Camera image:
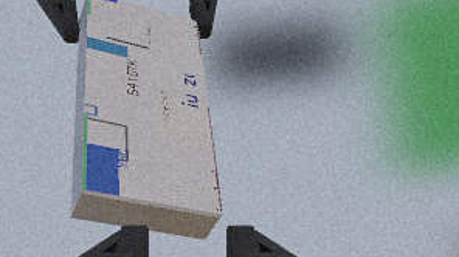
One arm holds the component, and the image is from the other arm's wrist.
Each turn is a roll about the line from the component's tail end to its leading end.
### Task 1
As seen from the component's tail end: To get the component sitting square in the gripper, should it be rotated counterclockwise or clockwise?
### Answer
clockwise

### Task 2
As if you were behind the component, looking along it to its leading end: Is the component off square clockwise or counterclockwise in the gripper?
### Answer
counterclockwise

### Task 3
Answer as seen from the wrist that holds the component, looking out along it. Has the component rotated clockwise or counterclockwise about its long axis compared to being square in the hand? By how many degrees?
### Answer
counterclockwise, 15 degrees
